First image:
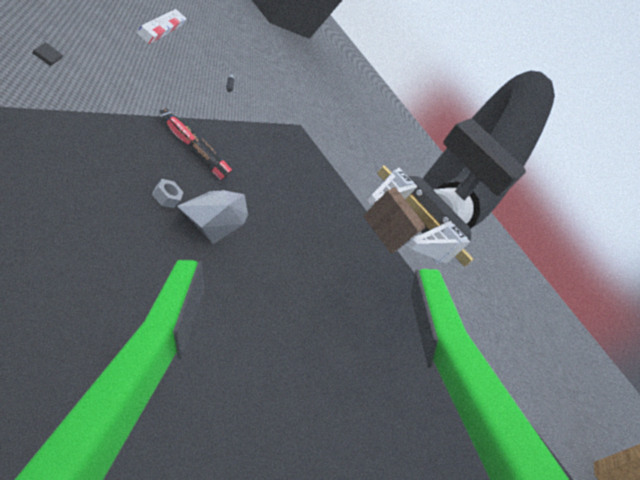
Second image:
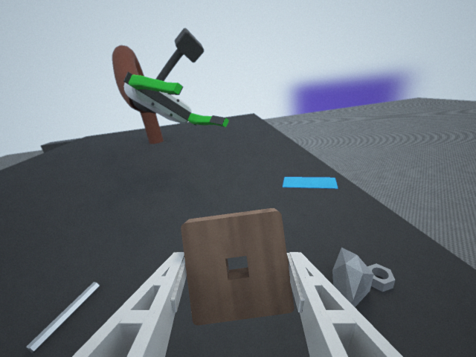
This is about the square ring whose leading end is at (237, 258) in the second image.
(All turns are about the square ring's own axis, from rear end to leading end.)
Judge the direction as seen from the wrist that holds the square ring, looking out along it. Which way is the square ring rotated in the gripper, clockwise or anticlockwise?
anticlockwise

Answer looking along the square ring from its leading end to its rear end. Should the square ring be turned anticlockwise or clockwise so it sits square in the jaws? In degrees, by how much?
anticlockwise, 7.5°

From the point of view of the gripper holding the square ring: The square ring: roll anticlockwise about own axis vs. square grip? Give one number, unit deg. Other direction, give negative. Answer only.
7.5

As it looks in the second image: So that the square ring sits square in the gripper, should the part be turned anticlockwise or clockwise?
clockwise
